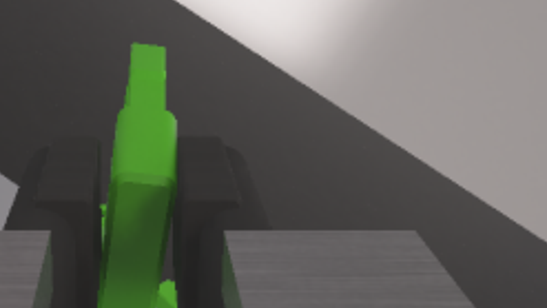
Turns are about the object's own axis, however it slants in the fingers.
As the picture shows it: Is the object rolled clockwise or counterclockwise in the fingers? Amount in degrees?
6.9° clockwise
